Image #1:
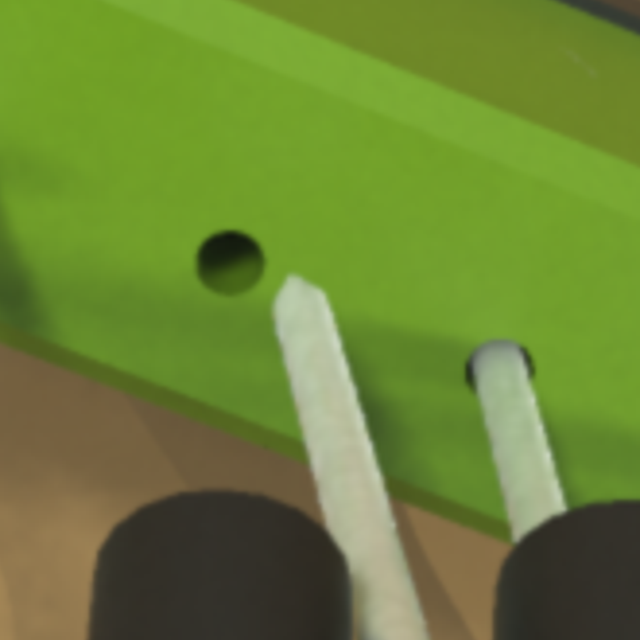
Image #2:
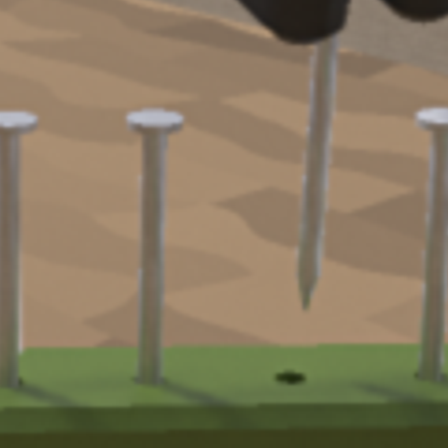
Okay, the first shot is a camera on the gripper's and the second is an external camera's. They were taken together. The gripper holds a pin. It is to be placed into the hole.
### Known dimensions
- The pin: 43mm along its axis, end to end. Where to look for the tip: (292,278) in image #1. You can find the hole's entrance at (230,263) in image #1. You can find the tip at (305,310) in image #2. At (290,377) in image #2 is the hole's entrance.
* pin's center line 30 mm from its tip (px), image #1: (374,576)
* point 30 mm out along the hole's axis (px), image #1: (249,558)
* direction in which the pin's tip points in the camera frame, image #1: [-0.06, -0.22, 0.97]
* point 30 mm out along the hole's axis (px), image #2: (301,104)
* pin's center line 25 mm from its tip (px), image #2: (323,80)
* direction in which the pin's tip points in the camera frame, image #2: [-0.06, 0.96, 0.27]
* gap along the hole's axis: 6.5 mm
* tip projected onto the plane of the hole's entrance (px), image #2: (302,368)
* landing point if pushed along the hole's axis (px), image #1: (286,225)
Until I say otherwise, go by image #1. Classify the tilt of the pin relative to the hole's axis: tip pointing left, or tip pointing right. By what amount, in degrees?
left, 3°
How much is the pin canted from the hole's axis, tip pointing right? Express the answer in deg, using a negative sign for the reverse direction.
-3
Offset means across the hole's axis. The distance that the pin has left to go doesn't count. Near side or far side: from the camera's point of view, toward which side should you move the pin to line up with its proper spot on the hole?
Far side
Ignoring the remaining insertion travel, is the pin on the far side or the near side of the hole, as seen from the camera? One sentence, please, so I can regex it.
It is on the near side.
